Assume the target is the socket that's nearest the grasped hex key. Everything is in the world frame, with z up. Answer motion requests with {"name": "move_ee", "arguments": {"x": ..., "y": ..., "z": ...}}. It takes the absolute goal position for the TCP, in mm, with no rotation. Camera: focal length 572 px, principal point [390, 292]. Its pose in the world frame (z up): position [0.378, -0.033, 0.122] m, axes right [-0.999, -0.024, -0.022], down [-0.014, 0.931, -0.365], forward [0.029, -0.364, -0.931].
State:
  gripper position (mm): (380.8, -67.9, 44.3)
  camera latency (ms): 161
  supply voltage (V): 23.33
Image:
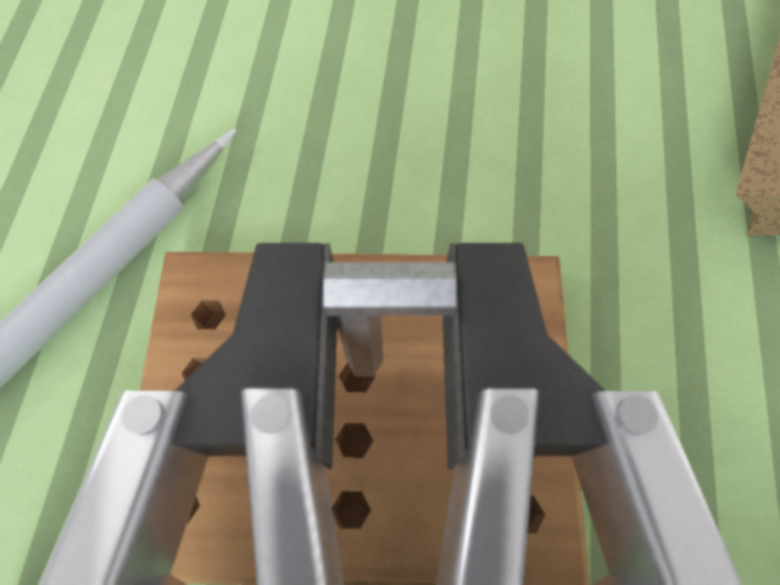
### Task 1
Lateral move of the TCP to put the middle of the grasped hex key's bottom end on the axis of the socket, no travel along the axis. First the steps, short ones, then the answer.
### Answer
Now at (380.8, -67.9, 44.3)
Move by (2.0, 1.4, 0.0)
x: 380.8 + 2.0 = 382.8
y: -67.9 + 1.4 = -66.5
z: 44.3 + 0.0 = 44.3
Answer: {"name": "move_ee", "arguments": {"x": 382.8, "y": -66.5, "z": 44.3}}
